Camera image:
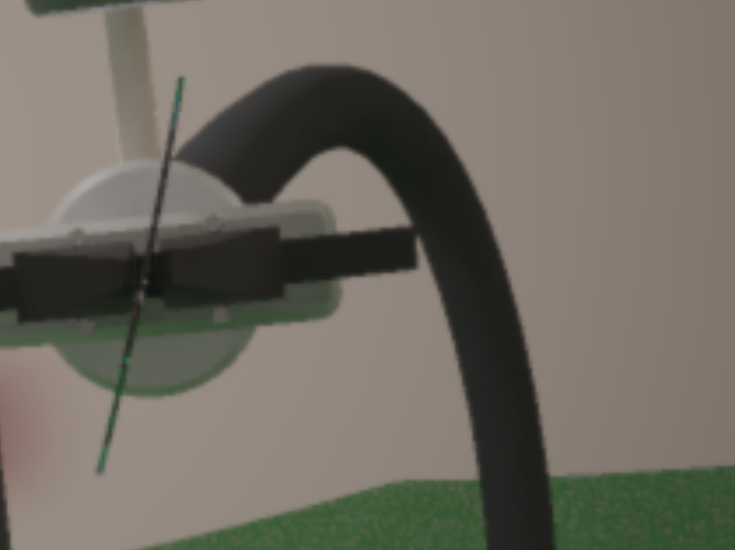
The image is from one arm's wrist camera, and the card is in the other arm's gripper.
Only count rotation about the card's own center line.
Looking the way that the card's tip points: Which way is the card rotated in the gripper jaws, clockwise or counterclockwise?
Counterclockwise
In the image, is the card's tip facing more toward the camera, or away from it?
Toward
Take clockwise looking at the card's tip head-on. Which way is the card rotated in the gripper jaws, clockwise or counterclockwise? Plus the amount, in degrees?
17° clockwise
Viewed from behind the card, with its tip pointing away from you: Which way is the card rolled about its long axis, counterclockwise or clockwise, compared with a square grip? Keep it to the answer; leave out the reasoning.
Counterclockwise
